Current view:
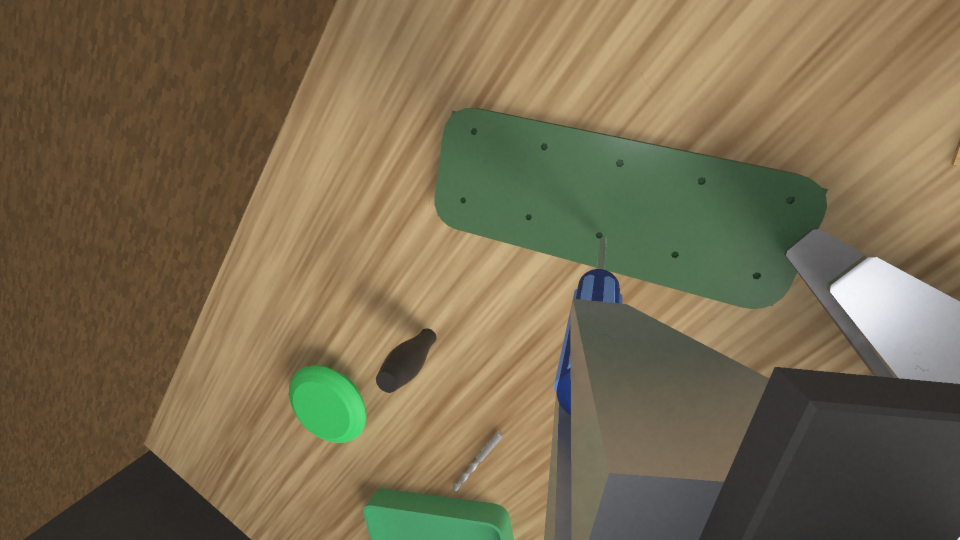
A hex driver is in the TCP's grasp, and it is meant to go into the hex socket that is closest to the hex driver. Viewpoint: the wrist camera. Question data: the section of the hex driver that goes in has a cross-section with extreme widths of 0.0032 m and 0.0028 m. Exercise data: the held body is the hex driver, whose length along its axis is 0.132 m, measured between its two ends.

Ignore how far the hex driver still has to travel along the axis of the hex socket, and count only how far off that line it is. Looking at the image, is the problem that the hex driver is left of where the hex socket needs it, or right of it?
It's right of it.
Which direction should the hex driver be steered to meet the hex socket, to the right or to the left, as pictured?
It should be steered to the left.
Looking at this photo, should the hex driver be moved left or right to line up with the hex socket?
It should be moved left.
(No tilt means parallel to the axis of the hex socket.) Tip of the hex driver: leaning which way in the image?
Left
